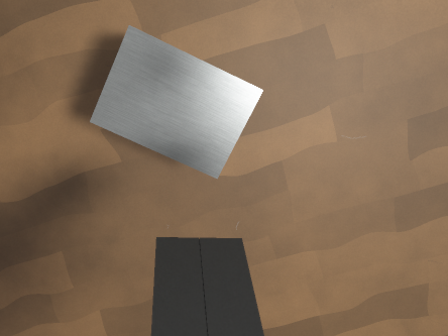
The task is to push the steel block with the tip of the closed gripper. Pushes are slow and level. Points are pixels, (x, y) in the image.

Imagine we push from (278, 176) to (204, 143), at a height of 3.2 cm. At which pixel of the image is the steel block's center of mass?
(175, 101)

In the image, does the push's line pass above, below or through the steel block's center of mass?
Below it

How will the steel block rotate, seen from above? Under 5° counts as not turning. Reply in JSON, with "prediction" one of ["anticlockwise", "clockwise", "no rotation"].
{"prediction": "clockwise"}
